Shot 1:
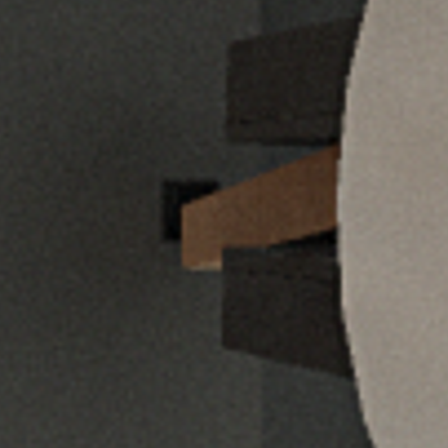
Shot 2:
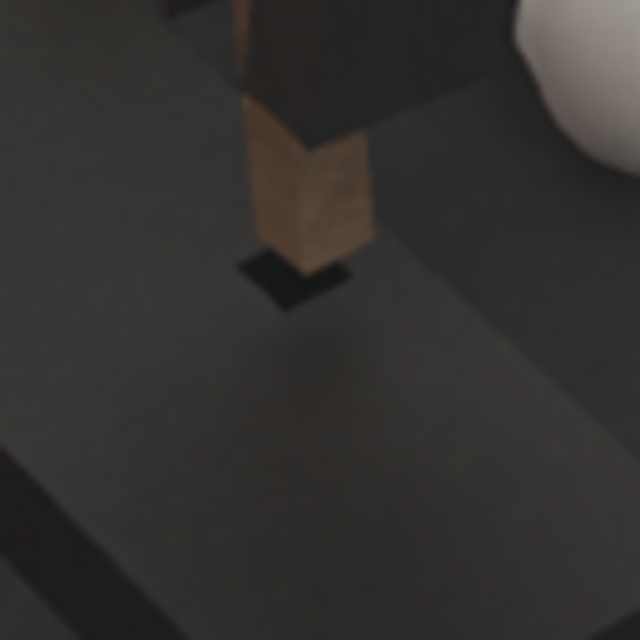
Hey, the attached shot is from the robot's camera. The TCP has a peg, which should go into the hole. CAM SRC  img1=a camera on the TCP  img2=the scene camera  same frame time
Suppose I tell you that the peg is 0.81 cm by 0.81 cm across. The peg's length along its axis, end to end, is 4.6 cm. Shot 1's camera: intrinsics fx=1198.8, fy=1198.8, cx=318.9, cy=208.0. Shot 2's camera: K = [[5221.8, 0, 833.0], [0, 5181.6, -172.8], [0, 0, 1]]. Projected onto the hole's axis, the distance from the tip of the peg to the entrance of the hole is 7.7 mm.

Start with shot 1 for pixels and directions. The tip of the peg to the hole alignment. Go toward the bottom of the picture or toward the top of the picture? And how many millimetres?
Up, 3.9 mm
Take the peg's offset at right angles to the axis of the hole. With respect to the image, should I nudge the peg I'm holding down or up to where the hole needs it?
up
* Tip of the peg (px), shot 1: (210, 238)
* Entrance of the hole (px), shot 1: (190, 210)
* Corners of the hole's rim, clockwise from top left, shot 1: (161, 179), (219, 180), (219, 241), (161, 241)
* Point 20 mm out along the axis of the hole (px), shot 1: (251, 204)
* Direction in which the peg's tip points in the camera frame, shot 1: [-0.47, 0.15, 0.87]
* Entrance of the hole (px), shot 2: (295, 271)
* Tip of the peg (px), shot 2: (315, 237)
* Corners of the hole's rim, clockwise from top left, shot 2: (234, 265), (305, 229), (356, 276), (284, 313)
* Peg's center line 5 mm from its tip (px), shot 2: (311, 196)
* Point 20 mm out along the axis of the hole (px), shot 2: (291, 120)
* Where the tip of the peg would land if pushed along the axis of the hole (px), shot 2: (316, 293)
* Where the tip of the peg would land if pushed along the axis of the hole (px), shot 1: (189, 239)
